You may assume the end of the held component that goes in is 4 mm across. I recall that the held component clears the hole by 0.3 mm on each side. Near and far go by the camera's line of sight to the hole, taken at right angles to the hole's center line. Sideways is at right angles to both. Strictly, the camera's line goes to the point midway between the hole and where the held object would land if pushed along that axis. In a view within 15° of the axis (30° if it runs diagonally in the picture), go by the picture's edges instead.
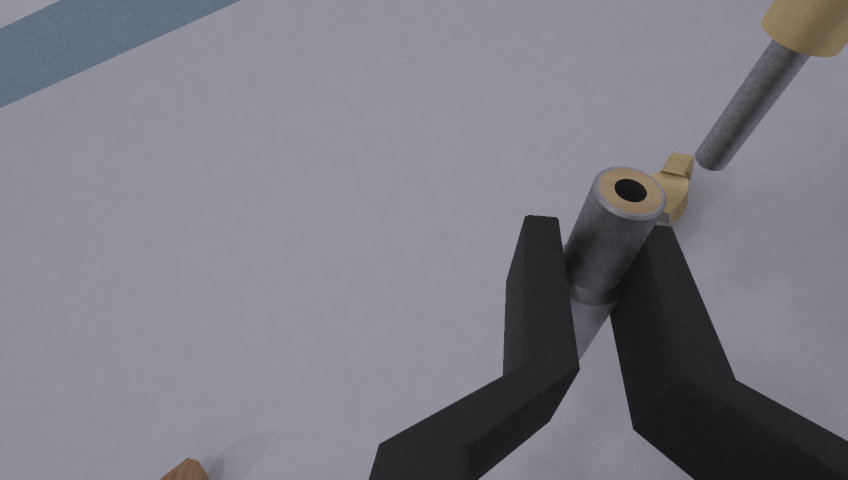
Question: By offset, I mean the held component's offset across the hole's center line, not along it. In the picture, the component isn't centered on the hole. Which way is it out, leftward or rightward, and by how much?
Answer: Rightward, 6.8 mm

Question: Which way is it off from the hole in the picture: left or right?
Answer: Right

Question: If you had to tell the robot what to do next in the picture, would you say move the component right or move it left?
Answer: I'd say move it left.

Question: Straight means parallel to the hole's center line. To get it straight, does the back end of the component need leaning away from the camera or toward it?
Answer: Toward the camera

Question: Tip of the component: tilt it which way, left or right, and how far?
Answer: 3° to the right

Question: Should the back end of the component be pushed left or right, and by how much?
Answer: Left, 3°

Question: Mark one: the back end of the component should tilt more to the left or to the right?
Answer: left
